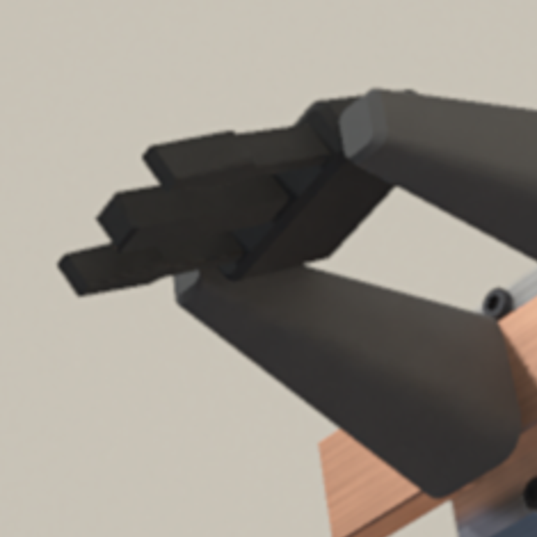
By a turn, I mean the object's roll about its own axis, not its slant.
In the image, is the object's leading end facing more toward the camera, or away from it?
toward
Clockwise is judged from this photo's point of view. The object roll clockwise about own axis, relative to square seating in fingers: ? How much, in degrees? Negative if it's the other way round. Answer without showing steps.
-8.5
